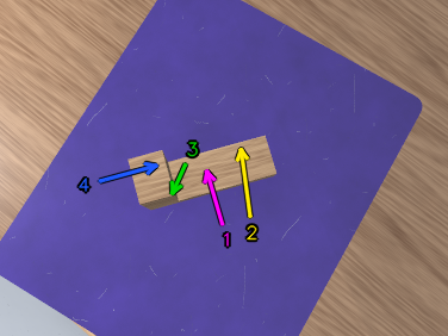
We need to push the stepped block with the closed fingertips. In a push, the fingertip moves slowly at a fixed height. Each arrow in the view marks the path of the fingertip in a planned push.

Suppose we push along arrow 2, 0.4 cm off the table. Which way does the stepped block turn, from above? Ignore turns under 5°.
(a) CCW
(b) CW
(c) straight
a
